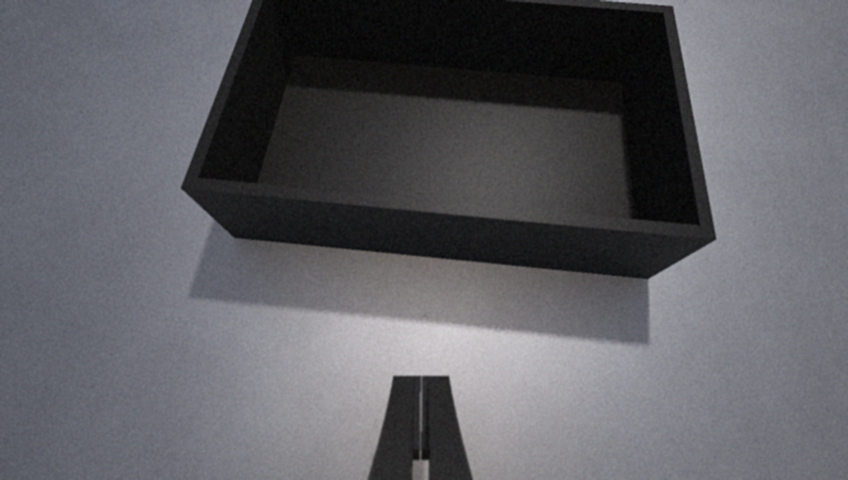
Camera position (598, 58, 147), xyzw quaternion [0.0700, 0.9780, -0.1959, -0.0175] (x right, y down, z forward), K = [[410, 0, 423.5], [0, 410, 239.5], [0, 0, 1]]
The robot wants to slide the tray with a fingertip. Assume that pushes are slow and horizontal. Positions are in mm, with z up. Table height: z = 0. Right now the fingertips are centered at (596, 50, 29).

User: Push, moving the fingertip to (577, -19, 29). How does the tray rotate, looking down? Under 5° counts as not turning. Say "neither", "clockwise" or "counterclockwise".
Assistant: neither
